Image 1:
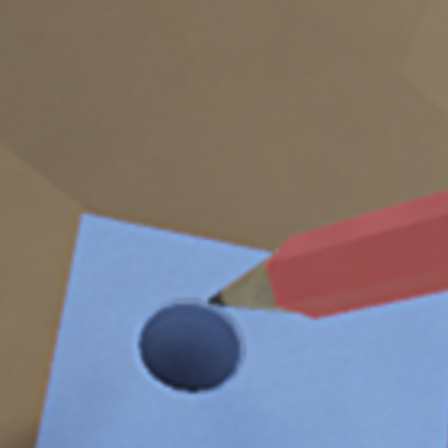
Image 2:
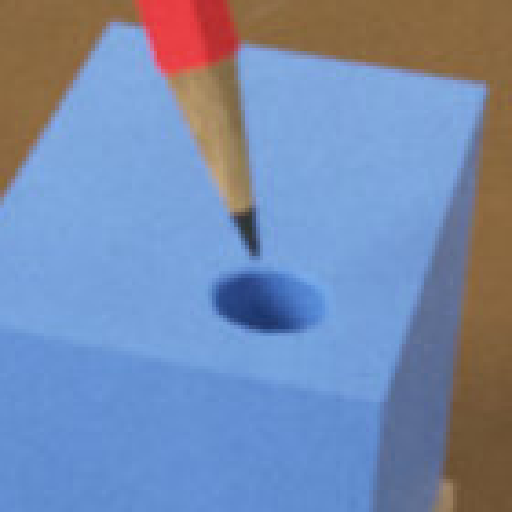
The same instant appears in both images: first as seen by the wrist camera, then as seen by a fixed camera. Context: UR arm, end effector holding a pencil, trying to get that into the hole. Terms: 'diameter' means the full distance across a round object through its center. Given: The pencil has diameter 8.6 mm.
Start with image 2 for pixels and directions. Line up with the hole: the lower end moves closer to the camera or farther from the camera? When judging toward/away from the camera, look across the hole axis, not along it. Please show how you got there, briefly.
Image 2: lower end at (256, 257), hole at (271, 298)
Image 1: lower end at (211, 301), hole at (190, 345)
Let g be the gap along the axis, d the offset away from image 2's camera, and s the offset to the right in image 2
s ≈ -1.7 mm
In image 2 it looks 3.7 mm out along the axis: 0.84 g + 0.55 d = 3.7
In image 1 it looks 5.3 mm out along the axis: 0.41 g - 0.89 d - 0.22 s = 5.3
Solving: g = 6.2 mm, d = -2.7 mm
So: Farther
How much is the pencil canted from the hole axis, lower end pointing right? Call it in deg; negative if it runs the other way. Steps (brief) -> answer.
Lower end at (256, 257)
20 mm back along its center line: (198, 58)
If it were straight, that would be at (270, 73)
The difference has a component of 74.0 px left
At about 10.76 px/mm, that's 74.0 / 10.76 = 6.9 mm
Its top leans asin(6.9 / 20) = 20° that way, so its lower end points right
So: 20
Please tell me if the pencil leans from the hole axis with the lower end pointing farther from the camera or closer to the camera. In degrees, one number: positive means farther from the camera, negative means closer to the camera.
-17
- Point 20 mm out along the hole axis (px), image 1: (208, 267)
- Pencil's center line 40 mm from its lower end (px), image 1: (416, 249)
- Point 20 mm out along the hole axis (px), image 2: (285, 119)
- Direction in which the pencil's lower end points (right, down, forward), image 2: [0.28, 0.95, 0.13]
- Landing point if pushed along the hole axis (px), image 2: (251, 312)
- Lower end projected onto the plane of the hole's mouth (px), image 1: (205, 324)
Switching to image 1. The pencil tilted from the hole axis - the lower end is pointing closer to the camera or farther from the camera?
Farther
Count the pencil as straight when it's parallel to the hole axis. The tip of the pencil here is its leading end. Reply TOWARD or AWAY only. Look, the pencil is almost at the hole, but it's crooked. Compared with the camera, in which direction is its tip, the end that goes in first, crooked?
AWAY
